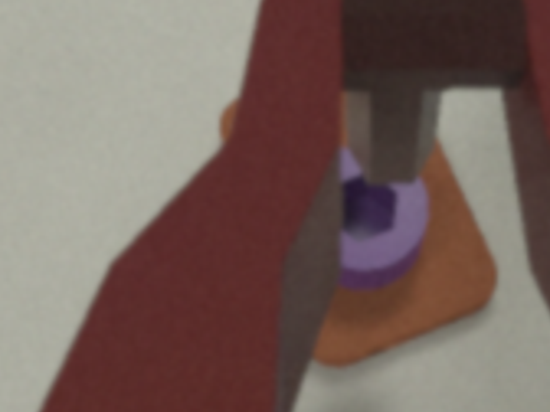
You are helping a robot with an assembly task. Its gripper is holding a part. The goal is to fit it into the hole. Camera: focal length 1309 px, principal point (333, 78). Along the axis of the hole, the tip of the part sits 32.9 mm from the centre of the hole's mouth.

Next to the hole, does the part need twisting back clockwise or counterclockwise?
counterclockwise

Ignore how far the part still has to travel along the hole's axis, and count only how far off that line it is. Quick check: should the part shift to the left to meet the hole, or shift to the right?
It should shift to the left.

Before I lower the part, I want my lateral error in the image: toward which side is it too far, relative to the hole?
The right.

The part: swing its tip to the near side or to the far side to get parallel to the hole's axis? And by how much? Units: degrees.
0°

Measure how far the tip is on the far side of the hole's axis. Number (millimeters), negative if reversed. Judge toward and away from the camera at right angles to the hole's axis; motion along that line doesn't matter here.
-2.7

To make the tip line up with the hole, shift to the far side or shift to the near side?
far side

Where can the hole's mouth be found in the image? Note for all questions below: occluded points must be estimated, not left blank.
(363, 206)

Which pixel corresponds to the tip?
(390, 150)

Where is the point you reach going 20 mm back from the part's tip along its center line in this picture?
(394, 83)

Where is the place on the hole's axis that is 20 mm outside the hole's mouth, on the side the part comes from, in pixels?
(365, 160)

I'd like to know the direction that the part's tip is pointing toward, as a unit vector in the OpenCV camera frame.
[0.02, 0.37, 0.93]

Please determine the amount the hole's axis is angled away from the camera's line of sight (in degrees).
16°

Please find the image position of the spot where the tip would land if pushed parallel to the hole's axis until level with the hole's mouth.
(383, 227)

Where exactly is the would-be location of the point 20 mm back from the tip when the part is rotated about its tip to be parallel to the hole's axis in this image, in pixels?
(397, 84)
